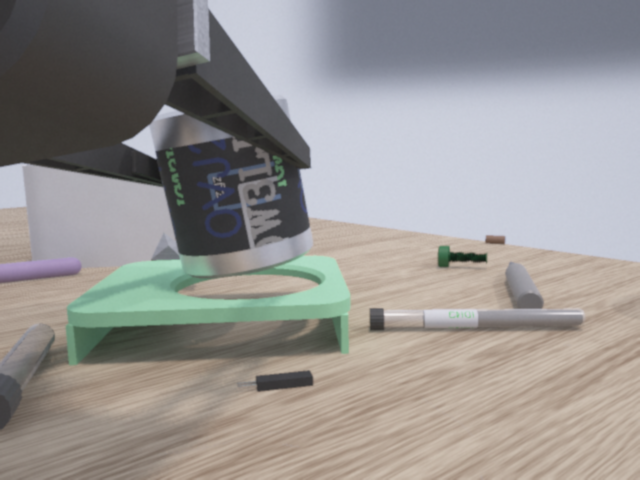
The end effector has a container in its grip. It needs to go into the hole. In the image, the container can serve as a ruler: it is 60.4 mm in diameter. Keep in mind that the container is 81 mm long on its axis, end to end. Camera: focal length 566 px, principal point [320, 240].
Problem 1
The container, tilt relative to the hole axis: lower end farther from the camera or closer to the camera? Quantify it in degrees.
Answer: Farther, 1.0°
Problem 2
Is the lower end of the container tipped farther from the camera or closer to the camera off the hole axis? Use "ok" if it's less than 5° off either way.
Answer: ok
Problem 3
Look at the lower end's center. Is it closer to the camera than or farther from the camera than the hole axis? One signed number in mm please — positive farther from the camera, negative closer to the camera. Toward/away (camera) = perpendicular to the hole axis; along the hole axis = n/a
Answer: -8.1
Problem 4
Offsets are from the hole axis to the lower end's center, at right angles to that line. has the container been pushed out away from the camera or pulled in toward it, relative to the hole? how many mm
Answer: pulled in toward the camera, 8.1 mm
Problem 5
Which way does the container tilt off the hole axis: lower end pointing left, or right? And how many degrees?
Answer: Right, 9.0°
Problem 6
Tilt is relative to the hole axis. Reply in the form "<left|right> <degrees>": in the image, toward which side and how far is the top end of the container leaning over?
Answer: left 9.0
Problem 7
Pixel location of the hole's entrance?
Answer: [249, 279]
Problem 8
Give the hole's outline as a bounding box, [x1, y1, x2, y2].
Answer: [174, 264, 321, 298]
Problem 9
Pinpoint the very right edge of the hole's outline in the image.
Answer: [320, 275]
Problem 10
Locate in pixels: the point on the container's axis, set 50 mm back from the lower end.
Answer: [227, 151]
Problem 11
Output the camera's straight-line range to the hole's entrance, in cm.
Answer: 27.3 cm
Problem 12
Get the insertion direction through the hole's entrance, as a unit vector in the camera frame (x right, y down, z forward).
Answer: [0.02, 0.99, 0.16]
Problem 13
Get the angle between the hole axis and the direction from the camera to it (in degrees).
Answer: 76.9°
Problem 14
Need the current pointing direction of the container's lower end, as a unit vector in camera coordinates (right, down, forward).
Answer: [0.17, 0.96, 0.20]
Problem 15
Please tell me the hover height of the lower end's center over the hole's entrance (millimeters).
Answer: 11.2 mm
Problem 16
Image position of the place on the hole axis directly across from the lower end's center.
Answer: [248, 256]
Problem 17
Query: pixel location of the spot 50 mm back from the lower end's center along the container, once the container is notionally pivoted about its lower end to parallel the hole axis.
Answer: [244, 149]
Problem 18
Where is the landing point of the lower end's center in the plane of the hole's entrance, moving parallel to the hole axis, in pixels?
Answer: [250, 283]
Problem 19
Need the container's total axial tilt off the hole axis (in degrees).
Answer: 9.0°
